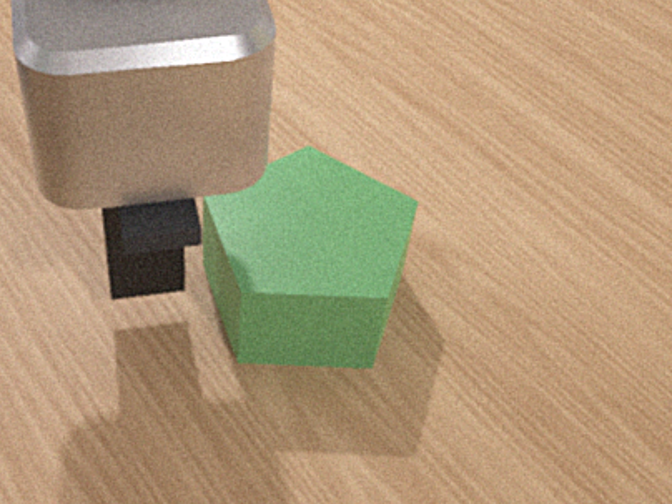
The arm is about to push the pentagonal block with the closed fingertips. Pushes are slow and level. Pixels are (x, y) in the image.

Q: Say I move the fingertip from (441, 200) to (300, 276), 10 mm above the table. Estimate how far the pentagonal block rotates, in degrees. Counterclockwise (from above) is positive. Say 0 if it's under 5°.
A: 0
